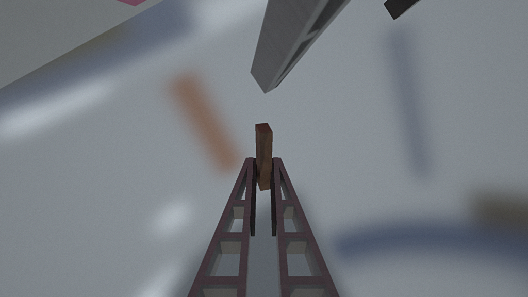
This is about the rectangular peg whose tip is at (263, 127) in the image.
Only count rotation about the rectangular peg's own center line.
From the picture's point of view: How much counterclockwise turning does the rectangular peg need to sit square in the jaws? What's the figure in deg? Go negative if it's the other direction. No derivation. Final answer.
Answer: -14

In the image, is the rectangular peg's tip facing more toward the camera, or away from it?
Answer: toward

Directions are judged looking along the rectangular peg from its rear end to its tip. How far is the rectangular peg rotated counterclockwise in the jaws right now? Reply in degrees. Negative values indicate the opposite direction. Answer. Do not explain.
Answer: -14
